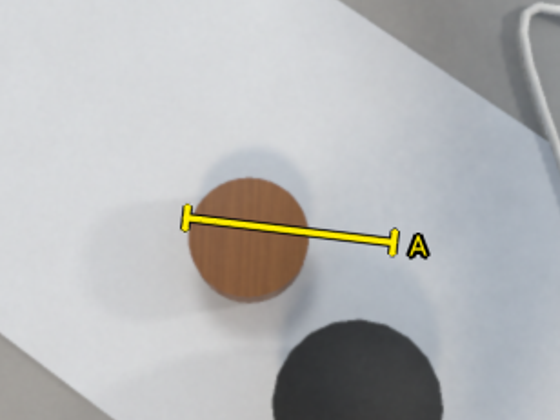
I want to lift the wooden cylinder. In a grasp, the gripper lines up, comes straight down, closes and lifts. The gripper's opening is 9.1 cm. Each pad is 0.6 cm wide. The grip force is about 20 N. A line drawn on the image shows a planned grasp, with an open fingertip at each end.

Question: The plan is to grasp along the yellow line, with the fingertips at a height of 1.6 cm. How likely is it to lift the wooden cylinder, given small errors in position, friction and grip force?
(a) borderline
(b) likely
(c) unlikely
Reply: b
